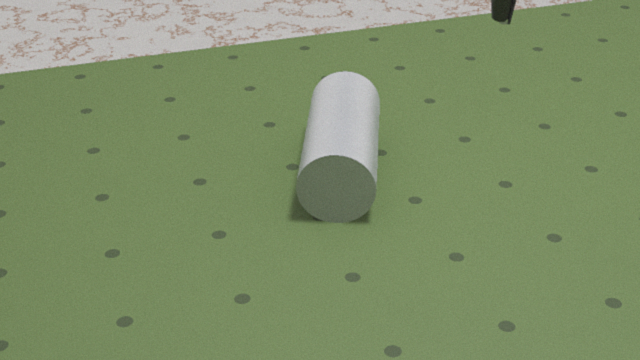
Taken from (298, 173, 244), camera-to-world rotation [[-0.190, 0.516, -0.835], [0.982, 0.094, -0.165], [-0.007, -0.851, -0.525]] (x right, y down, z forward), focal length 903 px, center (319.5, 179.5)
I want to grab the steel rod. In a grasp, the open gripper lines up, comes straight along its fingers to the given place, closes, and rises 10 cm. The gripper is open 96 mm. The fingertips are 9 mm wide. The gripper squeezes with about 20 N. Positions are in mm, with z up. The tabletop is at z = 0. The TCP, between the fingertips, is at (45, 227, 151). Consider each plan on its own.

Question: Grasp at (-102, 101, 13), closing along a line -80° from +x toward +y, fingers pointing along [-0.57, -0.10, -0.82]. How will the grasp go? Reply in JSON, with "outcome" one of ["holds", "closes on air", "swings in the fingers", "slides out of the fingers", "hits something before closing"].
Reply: {"outcome": "holds"}

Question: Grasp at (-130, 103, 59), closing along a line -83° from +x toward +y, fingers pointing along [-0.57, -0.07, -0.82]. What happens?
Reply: The fingers miss it, and close on air.
